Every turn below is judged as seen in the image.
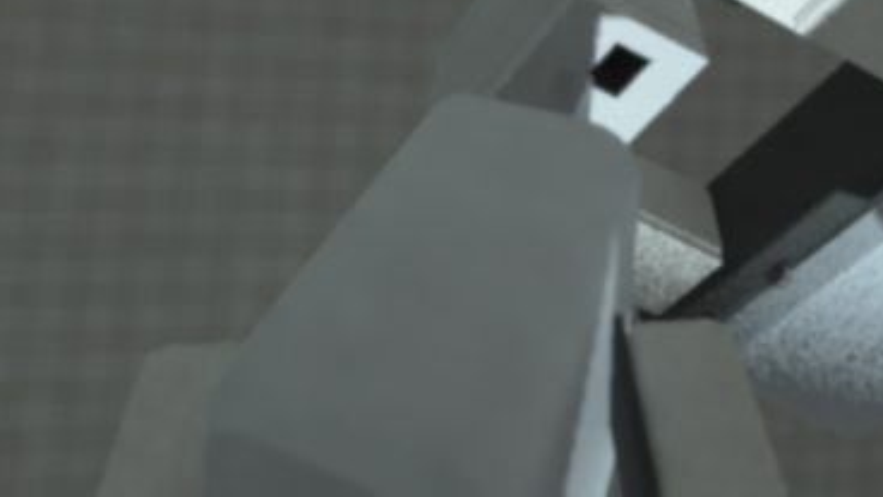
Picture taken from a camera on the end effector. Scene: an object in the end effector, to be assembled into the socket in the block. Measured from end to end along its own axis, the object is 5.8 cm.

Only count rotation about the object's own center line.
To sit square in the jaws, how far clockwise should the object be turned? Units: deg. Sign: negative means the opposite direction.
-3.5
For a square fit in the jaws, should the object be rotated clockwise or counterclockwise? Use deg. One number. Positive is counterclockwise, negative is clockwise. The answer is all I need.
3.5
